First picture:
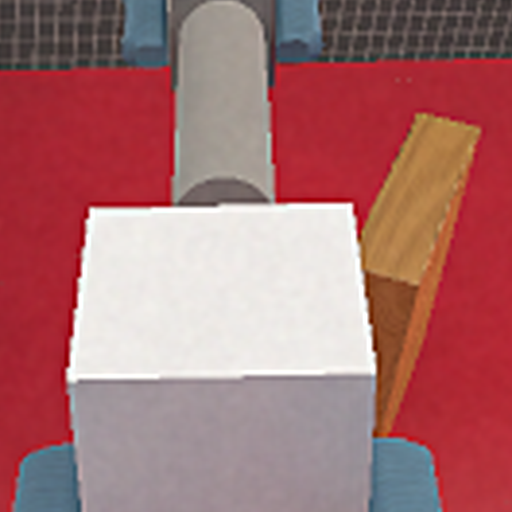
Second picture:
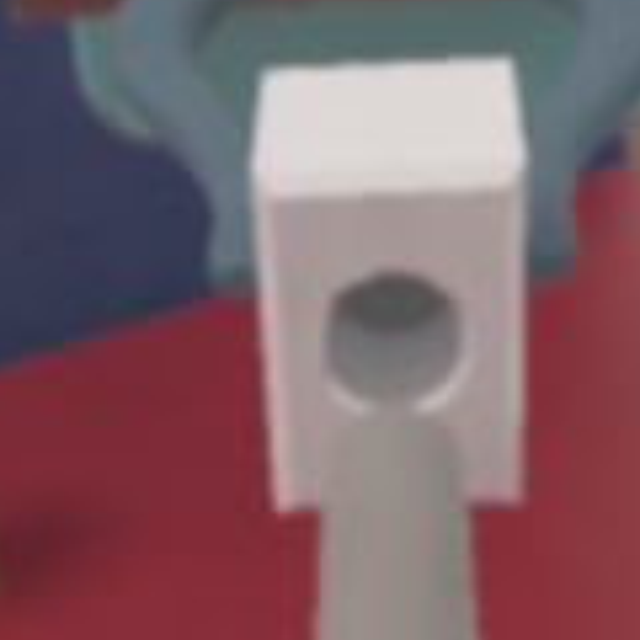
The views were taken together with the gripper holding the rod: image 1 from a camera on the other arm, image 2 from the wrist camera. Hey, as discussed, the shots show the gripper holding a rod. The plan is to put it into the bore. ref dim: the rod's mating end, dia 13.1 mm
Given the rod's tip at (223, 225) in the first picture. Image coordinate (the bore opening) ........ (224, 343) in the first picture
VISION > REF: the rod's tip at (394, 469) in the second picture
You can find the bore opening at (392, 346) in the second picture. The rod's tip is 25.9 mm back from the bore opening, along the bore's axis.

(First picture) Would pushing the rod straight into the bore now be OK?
Yes. It's lined up and straight, so push it straight in.
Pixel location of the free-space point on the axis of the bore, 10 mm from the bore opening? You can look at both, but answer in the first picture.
(224, 294)
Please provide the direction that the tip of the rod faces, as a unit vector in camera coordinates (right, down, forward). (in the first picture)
[-0.02, 0.65, -0.76]
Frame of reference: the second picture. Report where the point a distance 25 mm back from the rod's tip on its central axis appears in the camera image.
(396, 614)
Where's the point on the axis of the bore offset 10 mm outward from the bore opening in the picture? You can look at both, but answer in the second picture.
(393, 390)
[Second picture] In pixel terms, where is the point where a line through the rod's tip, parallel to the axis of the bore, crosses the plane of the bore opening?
(392, 346)
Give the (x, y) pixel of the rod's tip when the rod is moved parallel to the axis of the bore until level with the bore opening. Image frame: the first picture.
(224, 343)
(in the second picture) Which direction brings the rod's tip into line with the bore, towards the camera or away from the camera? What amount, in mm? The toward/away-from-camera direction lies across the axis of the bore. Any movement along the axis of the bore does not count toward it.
0 mm
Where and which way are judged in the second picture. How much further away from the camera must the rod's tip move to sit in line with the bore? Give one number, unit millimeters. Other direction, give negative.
0
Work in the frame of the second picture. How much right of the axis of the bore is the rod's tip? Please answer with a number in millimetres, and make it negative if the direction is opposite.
0
